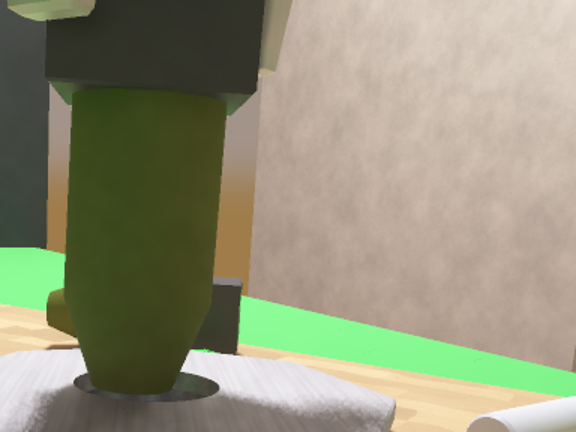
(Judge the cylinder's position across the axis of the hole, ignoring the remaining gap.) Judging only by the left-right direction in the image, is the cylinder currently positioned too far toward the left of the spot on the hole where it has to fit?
Yes
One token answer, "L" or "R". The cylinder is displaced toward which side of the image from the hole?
L
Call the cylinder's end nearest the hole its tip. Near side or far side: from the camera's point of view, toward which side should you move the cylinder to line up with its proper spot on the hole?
Far side
